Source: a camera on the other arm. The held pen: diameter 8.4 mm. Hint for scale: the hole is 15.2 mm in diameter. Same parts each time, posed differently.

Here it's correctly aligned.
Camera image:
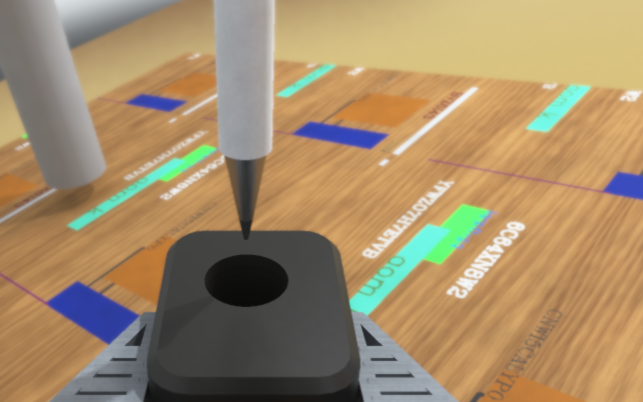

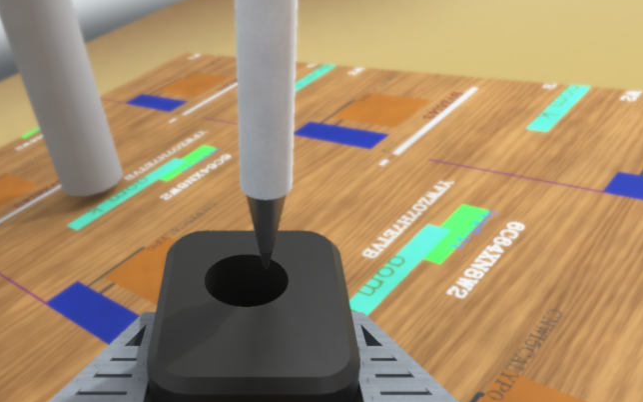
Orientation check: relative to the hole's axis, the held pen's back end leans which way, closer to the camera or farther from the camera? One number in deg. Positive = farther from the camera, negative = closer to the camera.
-3
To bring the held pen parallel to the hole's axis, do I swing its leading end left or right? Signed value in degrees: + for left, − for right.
1
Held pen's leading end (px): [266, 267]
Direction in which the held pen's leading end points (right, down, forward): [0.01, 0.80, 0.60]

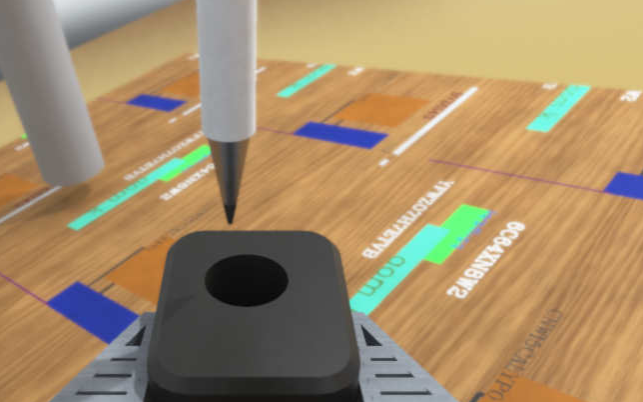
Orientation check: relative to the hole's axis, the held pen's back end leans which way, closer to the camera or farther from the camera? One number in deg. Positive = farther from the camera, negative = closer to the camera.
0
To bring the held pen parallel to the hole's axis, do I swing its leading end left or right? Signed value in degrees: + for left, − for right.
0
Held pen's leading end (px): [230, 223]
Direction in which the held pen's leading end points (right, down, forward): [-0.01, 0.83, 0.55]
